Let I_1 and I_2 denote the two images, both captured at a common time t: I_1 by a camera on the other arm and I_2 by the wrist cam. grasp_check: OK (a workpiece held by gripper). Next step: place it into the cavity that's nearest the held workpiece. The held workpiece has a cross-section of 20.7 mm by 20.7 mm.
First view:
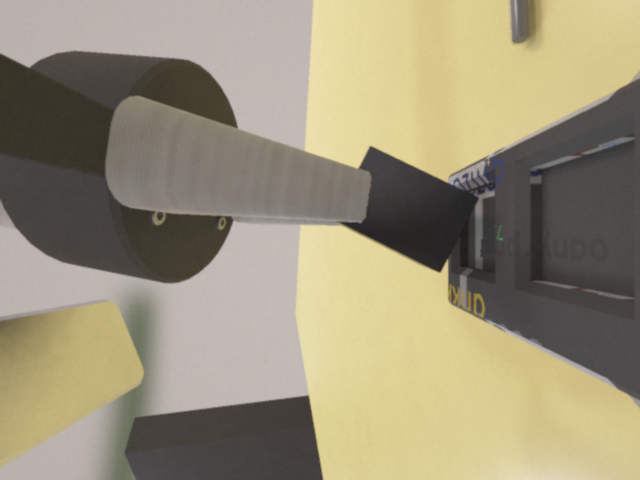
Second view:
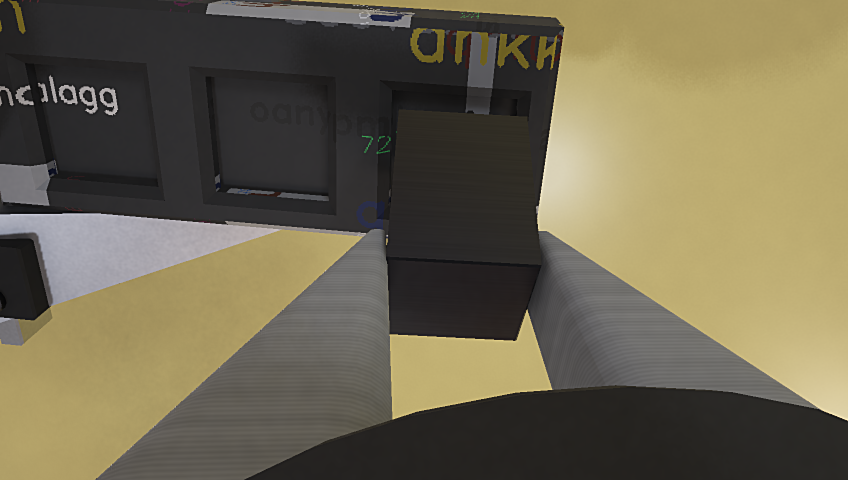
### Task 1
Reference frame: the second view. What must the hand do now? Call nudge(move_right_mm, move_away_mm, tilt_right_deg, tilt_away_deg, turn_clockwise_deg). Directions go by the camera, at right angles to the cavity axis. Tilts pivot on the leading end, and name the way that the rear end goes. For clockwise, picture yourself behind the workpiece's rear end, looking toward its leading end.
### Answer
nudge(-1.3, 2.2, -6, -27, -1)

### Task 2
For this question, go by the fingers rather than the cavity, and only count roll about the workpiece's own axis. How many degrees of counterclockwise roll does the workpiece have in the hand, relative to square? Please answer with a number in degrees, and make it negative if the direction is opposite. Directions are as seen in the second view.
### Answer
+2

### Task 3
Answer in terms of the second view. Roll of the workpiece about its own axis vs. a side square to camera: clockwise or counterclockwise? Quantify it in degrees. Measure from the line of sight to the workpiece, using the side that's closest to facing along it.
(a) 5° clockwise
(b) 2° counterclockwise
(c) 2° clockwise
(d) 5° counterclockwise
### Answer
a
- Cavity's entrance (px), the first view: (469, 228)
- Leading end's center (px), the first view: (447, 236)
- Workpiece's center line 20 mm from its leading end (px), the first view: (382, 203)
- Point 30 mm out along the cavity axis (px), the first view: (359, 228)
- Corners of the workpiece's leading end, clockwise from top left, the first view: (453, 206), (480, 198), (440, 273), (422, 266)
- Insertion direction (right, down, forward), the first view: [1.00, 0.00, 0.00]
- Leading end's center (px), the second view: (457, 157)
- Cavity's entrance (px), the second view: (449, 158)
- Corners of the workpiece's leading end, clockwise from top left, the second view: (398, 108), (527, 115), (507, 199), (397, 193)
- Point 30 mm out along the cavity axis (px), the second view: (438, 225)
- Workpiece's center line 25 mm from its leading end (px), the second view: (457, 276)
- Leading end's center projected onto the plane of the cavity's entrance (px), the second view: (458, 148)
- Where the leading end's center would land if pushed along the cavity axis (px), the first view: (467, 236)
